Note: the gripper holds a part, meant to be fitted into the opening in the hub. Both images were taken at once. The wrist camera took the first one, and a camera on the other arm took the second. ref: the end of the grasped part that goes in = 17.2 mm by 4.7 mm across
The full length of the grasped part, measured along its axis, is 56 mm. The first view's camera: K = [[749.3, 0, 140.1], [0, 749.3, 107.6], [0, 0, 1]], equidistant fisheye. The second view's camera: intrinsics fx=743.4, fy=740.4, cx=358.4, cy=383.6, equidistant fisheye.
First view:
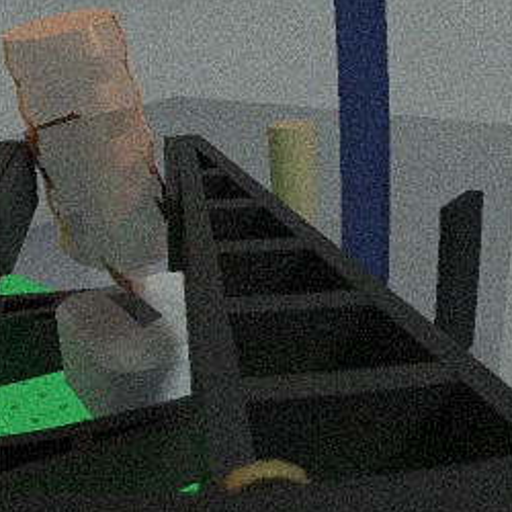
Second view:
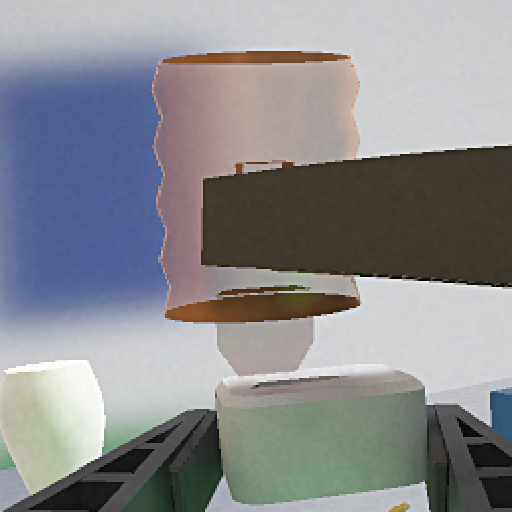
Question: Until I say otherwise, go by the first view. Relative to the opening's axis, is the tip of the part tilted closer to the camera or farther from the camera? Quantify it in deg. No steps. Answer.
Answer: 5° farther
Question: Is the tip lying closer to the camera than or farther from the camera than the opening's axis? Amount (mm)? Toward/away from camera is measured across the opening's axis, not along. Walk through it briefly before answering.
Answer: The first view: tip at (130, 287), opening at (136, 306)
The second view: tip at (266, 372), opening at (297, 381)
Let g be the gap along the axis, d the offset away from the first view's camera, and s the offset to the right in the first view
s ≈ -0.7 mm
In the first view it looks 4.1 mm out along the axis: 0.9 g + 0.43 d = 4.1
In the second view it looks -5.6 mm across the axis (right is positive): -0.97 d + 0.23 s = -5.6
Solving: g = 1.9 mm, d = 5.6 mm
Answer: 5.6 mm farther
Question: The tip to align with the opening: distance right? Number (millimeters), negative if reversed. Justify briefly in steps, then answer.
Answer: Tip at (130, 287), opening at (136, 306)
Gap along the axis ≈ 1.9 mm
Pushed straight in, it lands at (131, 295)
Its miss has a component of 3.4 px left
Scale that way ≈ 4.95 px/mm
Offset = 3.4 / 4.95 = 0.7 mm
Answer: 0.7
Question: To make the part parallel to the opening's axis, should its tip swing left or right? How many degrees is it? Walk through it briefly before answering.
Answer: Tip at (130, 287)
50 mm back along its center line: (64, 53)
If it were straight, that would be at (109, 43)
The difference has a component of 45.7 px left
At about 5.34 px/mm, that's 45.7 / 5.34 = 8.6 mm
Its tail end leans asin(8.6 / 50) = 10° that way, so its tip points right
Answer: 10° left
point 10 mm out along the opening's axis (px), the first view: (132, 260)
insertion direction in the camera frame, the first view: [0.08, 0.98, 0.18]
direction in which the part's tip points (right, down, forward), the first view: [0.24, 0.94, 0.26]
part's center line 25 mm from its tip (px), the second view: (260, 235)
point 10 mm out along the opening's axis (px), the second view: (293, 326)
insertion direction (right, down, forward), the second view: [0.06, 0.99, 0.15]
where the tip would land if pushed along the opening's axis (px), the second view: (266, 382)
